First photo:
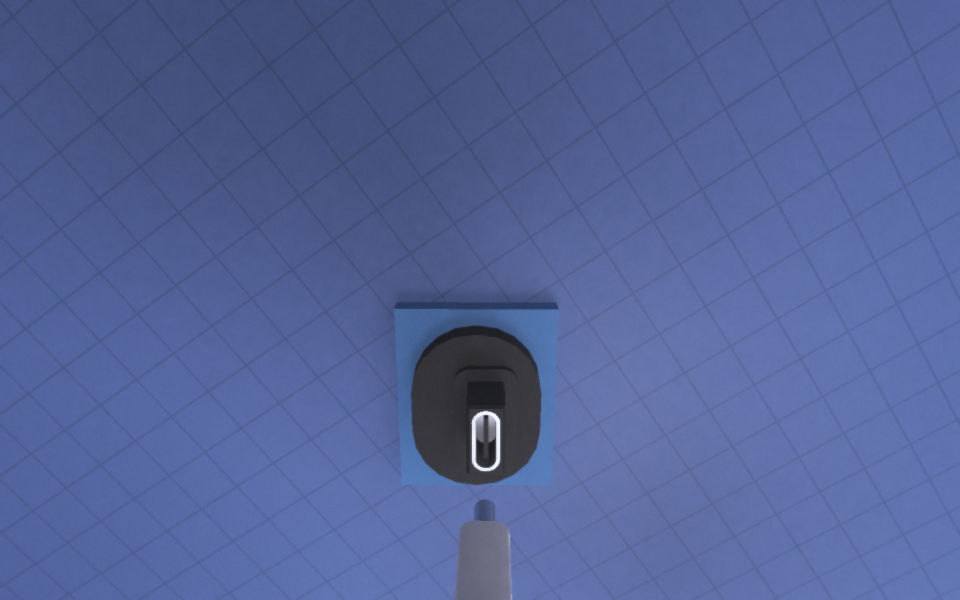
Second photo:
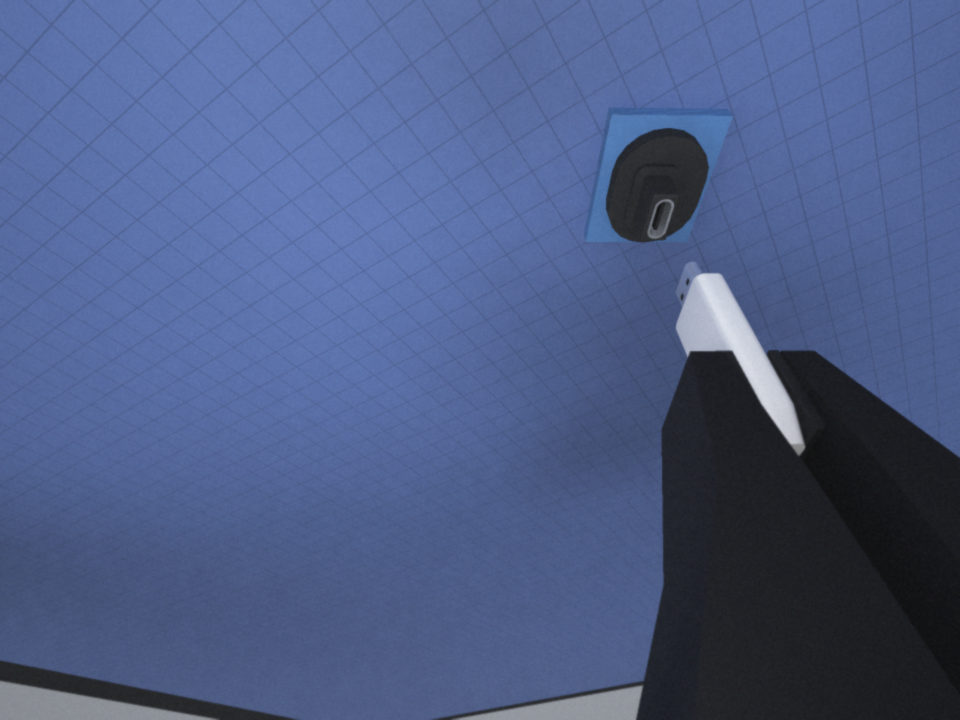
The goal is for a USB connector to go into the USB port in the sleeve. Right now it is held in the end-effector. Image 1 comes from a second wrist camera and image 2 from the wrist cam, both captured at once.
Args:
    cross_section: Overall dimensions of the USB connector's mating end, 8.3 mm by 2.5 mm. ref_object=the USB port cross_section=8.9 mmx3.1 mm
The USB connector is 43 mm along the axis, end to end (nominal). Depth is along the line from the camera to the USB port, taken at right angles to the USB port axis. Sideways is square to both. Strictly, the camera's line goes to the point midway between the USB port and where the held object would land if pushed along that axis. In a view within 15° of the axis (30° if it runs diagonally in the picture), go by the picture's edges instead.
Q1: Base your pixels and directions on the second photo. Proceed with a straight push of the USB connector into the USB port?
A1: Yes. It's lined up and straight, so guide it straight in.

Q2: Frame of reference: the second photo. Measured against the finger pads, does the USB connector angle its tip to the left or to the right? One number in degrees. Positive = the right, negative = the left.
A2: -1
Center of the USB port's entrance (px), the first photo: [485, 441]
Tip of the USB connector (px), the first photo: [485, 527]
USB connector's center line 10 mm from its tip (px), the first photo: [483, 591]
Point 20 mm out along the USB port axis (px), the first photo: [486, 531]
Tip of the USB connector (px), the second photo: [686, 278]
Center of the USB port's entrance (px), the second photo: [660, 219]
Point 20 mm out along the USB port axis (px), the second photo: [686, 280]
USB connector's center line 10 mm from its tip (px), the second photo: [702, 313]
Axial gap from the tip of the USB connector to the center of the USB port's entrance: 19.4 mm
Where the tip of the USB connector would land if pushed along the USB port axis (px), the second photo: [660, 219]
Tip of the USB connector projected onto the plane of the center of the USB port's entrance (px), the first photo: [484, 440]
